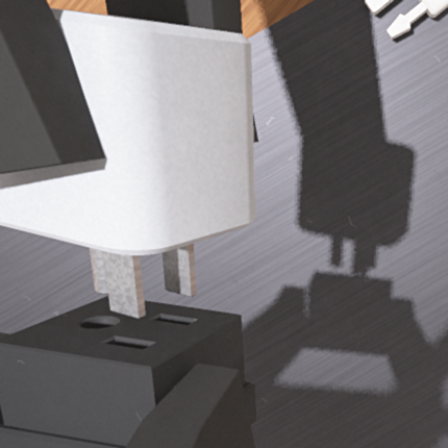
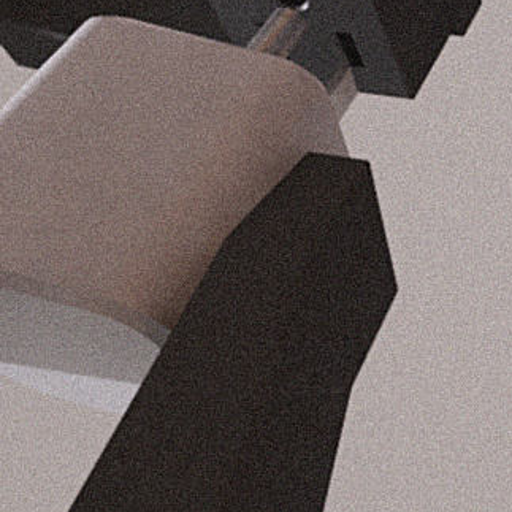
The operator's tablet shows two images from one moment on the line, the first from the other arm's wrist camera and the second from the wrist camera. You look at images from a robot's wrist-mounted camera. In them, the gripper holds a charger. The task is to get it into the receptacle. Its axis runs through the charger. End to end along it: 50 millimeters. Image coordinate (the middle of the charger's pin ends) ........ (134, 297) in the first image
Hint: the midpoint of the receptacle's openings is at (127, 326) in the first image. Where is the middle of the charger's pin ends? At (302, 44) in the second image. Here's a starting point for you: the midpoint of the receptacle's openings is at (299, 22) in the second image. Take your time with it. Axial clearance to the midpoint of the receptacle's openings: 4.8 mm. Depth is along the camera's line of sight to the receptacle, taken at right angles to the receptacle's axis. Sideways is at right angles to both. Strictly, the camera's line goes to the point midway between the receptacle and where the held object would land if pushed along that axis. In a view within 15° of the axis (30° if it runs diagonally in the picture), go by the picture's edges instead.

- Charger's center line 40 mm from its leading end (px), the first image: (110, 79)
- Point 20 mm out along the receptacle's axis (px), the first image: (115, 223)
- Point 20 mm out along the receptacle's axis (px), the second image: (226, 121)
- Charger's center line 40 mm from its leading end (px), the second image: (127, 283)
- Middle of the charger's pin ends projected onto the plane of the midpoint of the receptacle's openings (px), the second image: (318, 22)
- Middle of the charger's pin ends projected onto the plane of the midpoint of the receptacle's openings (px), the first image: (136, 320)
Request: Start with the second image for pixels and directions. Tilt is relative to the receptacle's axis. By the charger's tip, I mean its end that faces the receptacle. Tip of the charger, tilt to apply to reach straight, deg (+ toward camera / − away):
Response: -3°
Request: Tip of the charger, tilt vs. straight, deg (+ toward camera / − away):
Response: 3°
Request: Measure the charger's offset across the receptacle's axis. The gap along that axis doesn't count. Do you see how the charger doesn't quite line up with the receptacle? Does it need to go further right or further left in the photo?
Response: It needs to go further left.
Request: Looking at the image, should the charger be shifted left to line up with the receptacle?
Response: Yes
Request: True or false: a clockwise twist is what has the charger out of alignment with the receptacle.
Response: True
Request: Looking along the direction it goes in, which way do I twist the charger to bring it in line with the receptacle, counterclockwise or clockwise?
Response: Twist it 9° counterclockwise.
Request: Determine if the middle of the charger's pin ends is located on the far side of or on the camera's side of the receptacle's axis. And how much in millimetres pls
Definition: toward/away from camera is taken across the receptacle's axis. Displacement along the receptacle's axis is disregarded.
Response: Camera's side, 2 mm
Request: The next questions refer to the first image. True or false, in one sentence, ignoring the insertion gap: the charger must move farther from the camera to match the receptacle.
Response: False, it must not move farther from the camera.
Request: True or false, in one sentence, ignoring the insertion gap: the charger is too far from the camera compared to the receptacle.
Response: True, it is too far from the camera.
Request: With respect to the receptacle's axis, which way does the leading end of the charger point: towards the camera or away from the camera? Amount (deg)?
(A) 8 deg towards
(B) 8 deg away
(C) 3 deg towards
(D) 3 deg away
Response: D
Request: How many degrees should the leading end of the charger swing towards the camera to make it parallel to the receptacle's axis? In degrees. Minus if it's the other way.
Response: 3
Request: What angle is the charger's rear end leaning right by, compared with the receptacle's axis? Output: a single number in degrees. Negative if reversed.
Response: 0
